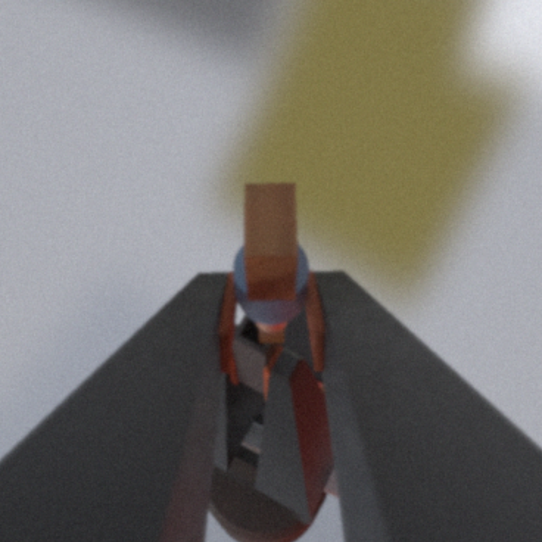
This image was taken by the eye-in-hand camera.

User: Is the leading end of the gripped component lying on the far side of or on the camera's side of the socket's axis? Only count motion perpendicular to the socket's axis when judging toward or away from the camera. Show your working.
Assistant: Tip at (271, 331), socket at (257, 330)
Gap along the axis ≈ 3.0 mm
Pushed straight in, it lands at (271, 335)
Its miss has a component of 6.4 px towards the camera
Scale that way ≈ 3.83 px/mm
Offset = 6.4 / 3.83 = 1.7 mm
Answer: camera's side

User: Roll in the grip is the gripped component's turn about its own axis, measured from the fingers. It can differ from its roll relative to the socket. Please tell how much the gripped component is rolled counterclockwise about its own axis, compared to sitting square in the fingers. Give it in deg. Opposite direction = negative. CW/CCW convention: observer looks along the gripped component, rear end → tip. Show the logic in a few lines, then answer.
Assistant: Across its tip, its midline runs from (259, 331) to (283, 331)
Square in the fingers, that would run from (259, 331) to (283, 331)
So it's rolled about 0°
Answer: 0

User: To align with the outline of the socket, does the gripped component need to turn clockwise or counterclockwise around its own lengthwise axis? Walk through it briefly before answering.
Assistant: Across its tip, its midline runs from (259, 331) to (283, 331)
Matched to the socket, that would run from (261, 326) to (282, 336)
So it's rolled about 29° counterclockwise
Answer: clockwise
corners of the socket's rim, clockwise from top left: (251, 313), (275, 324), (262, 347), (238, 335)
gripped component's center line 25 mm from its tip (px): (271, 288)
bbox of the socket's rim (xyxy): [238, 313, 275, 347]
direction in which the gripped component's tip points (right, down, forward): [0.01, 0.51, 0.86]
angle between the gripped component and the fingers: 48 degrees
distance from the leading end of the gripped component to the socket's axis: 4.0 mm
